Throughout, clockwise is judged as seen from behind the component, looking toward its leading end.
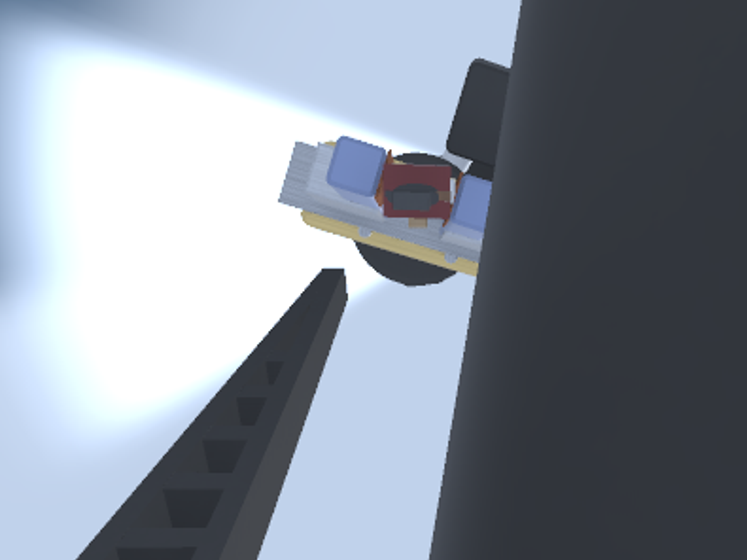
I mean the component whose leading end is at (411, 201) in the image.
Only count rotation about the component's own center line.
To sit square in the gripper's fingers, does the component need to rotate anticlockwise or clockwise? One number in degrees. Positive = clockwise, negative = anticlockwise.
-15

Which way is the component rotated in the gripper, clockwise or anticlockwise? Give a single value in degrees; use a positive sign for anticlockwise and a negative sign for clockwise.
-15
